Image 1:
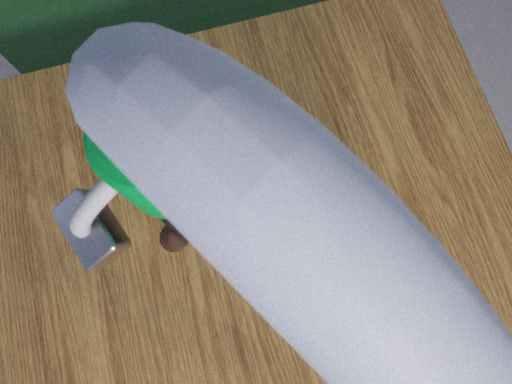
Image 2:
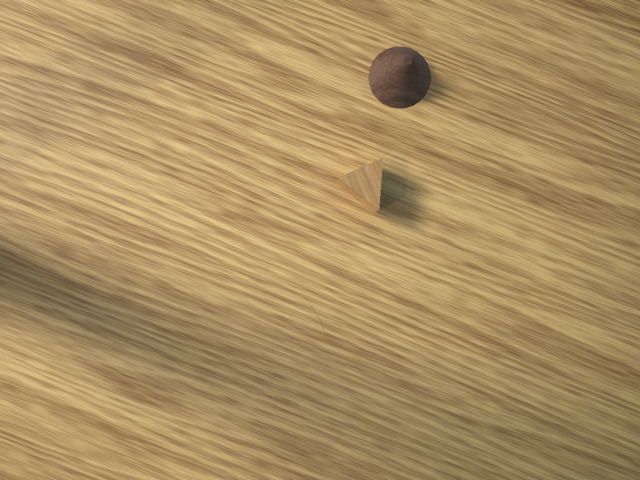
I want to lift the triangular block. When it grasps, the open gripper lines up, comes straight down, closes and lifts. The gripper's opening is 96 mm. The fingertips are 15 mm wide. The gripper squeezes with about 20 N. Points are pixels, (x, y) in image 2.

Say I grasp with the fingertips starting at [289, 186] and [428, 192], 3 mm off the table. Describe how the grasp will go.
It's held firmly, and lifts cleanly.
